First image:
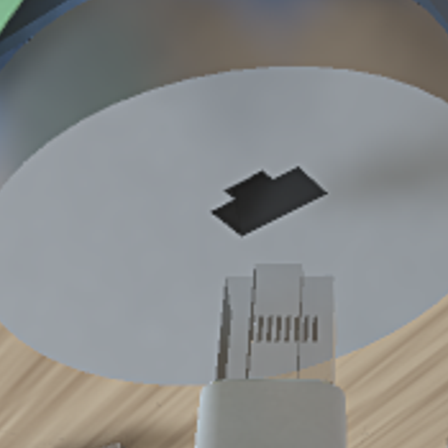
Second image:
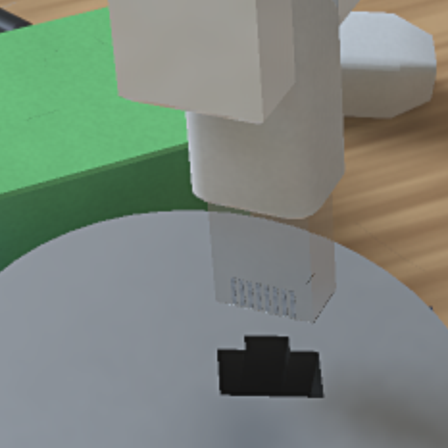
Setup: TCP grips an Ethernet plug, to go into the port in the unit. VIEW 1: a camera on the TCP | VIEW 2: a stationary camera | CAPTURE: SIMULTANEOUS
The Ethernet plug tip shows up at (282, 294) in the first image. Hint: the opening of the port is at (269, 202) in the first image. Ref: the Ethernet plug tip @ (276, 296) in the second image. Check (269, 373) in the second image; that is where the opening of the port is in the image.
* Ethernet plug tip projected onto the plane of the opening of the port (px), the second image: (264, 369)
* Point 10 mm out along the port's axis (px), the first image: (284, 274)
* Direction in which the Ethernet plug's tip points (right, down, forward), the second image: [0.11, 0.85, 0.51]
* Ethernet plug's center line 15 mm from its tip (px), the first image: (275, 409)
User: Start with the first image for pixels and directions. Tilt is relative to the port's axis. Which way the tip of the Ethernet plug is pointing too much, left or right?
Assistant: It points too much to the right.
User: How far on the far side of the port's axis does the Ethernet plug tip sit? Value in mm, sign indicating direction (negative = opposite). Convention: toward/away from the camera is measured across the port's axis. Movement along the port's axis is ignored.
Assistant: -0.2
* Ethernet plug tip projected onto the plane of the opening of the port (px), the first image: (262, 202)
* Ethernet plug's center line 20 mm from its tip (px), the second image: (266, 144)
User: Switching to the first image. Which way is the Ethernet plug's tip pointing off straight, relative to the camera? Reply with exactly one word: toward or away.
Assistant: away
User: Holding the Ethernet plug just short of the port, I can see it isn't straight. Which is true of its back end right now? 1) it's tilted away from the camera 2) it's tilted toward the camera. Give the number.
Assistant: 2
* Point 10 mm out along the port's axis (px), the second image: (279, 315)
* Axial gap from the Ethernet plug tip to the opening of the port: 12.5 mm
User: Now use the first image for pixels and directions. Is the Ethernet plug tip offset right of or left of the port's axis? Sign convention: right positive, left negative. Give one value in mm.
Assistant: -0.7
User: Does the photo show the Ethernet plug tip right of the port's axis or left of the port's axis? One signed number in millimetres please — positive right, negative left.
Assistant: -0.7
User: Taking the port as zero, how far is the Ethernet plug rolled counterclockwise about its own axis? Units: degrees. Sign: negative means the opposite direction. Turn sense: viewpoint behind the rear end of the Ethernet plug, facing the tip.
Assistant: -27.6
